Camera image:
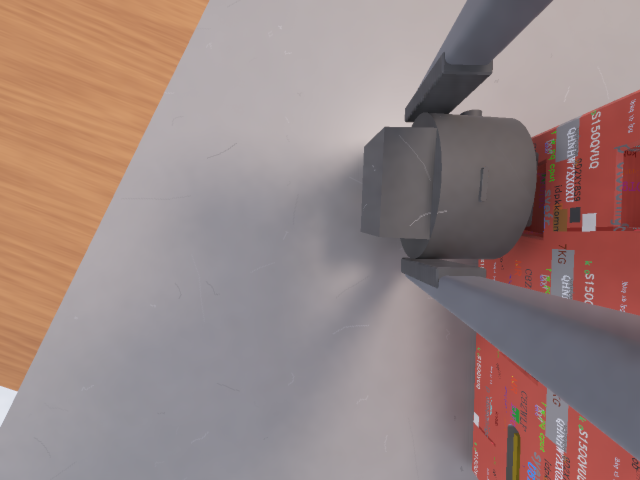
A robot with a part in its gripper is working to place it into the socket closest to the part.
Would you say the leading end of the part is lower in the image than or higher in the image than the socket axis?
higher

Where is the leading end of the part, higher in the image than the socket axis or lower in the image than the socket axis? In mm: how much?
4.6 mm higher

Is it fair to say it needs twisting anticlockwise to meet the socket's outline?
Yes

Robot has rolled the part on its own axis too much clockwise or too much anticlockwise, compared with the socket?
clockwise

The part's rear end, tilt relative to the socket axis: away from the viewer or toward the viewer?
toward

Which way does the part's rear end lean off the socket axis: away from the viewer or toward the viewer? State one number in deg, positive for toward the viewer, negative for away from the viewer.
3
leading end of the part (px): [515, 191]
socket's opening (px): [521, 203]
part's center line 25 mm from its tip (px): [459, 190]
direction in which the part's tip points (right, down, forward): [1.00, 0.01, 0.10]
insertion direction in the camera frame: [1.00, 0.02, 0.04]
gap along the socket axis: 3.0 mm
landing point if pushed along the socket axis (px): [522, 192]
